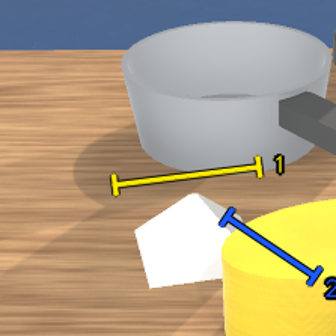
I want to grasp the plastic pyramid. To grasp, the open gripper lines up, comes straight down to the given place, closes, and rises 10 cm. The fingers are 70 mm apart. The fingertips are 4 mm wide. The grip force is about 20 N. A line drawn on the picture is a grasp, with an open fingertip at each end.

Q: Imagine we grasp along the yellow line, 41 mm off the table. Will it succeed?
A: No.
